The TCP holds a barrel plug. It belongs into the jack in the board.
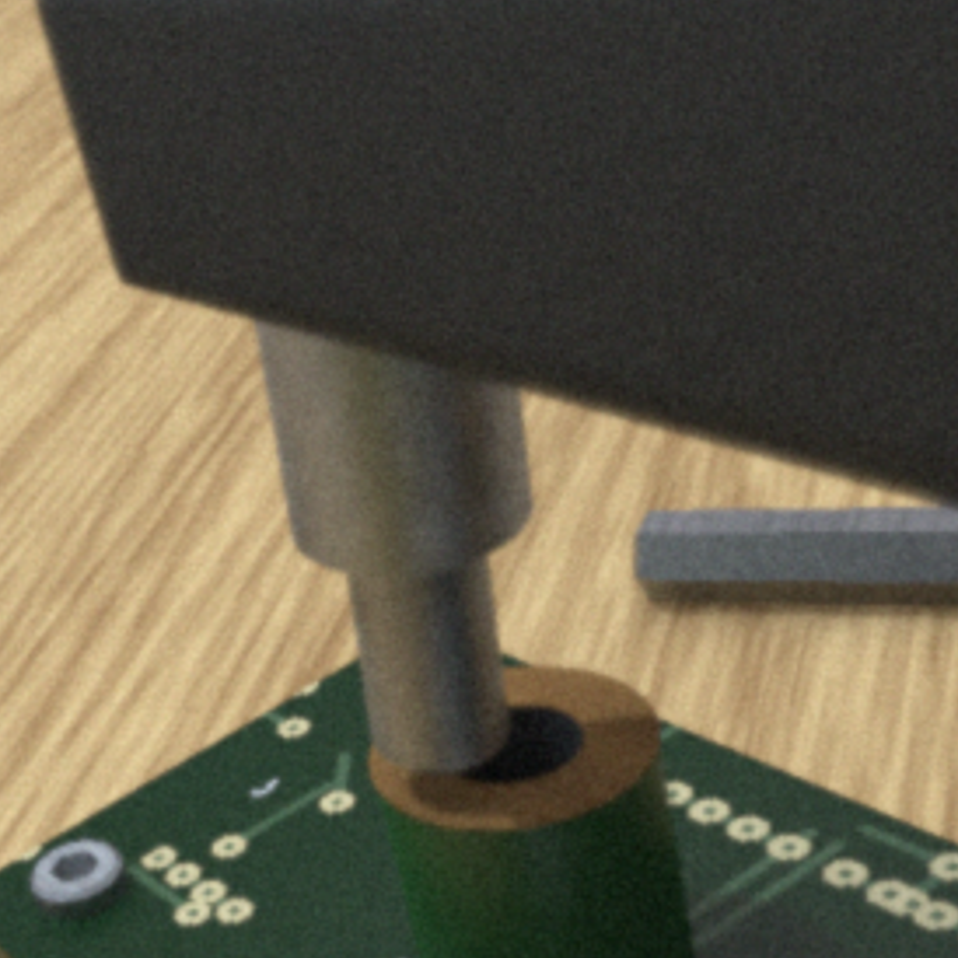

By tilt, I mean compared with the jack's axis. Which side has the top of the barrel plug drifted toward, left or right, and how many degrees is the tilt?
Right, 3.8°

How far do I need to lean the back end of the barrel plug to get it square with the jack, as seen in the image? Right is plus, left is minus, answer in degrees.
-3.8°

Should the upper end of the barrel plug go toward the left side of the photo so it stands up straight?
Yes

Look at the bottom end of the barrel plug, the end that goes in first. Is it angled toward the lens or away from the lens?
away

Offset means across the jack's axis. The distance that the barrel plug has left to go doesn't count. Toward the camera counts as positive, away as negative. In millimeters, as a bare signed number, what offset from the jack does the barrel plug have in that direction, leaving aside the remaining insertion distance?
1

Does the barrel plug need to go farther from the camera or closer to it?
Farther from the camera, by 1 mm.

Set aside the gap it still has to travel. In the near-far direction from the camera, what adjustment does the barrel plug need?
Move it farther from the camera.

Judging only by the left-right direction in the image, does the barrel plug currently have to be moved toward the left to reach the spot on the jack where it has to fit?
No

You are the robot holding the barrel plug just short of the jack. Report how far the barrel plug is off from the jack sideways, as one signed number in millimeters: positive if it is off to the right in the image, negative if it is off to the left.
-3 mm

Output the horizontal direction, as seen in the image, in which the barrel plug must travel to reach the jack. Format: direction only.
right
